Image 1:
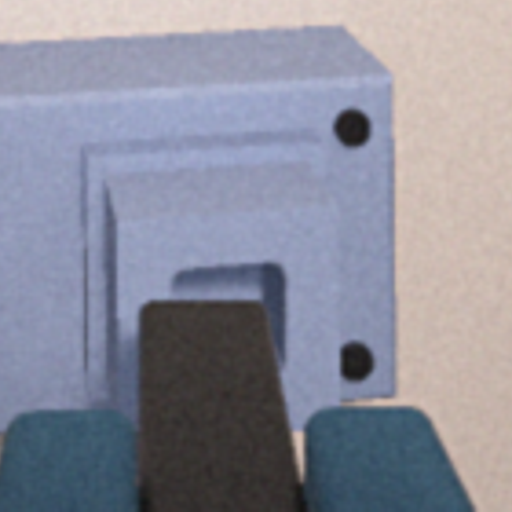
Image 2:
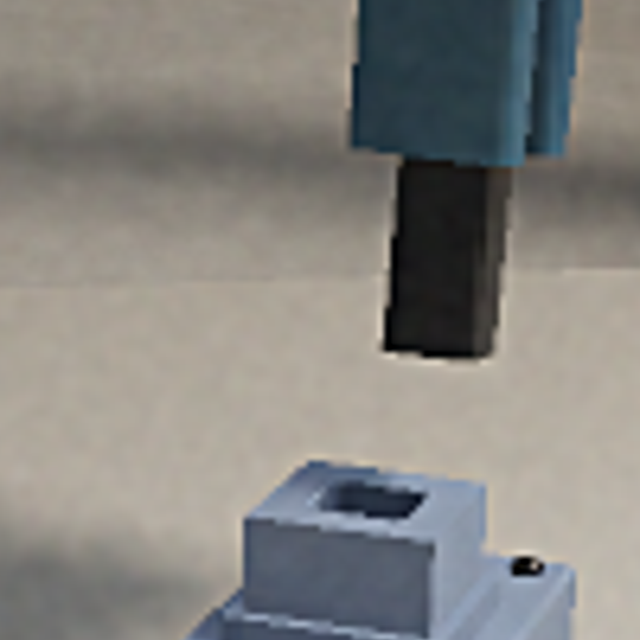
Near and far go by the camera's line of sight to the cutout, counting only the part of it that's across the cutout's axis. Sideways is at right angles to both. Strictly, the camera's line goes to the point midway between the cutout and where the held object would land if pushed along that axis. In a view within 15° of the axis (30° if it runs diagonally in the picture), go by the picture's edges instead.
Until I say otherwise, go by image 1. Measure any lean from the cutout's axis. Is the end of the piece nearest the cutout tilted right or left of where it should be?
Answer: right
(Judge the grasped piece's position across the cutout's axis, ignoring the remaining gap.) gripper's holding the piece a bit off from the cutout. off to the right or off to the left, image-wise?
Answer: to the left
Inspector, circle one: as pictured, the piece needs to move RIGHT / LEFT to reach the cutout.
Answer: Right
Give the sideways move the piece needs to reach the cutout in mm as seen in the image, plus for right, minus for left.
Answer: +3.6 mm
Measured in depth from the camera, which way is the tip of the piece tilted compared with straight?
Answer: Away from the camera
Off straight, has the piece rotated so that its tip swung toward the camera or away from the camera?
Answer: Away from the camera
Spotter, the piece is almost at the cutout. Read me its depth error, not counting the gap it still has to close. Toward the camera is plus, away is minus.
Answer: +7.8 mm
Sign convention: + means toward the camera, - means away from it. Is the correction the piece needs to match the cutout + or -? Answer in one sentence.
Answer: The correction is -.
